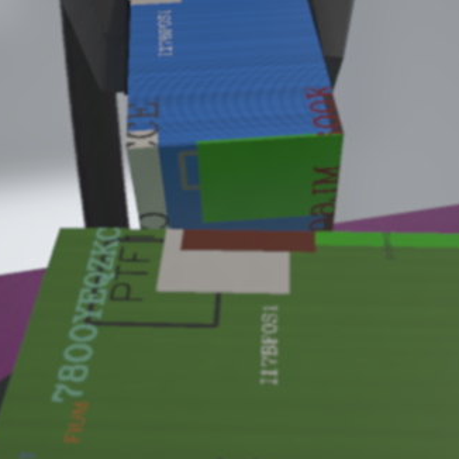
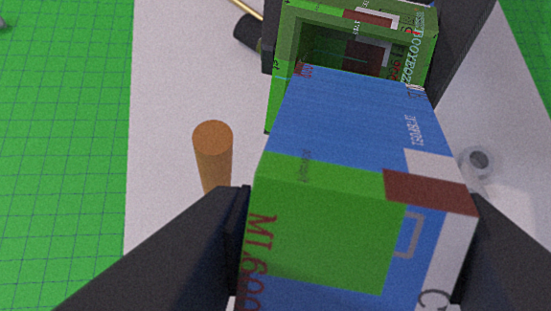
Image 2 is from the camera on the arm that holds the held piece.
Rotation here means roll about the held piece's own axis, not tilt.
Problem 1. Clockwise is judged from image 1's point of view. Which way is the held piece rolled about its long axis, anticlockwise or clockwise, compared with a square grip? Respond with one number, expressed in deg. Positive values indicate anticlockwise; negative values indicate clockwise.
+10.6

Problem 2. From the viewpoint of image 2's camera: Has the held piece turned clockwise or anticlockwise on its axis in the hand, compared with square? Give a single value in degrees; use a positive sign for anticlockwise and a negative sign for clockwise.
-10.6
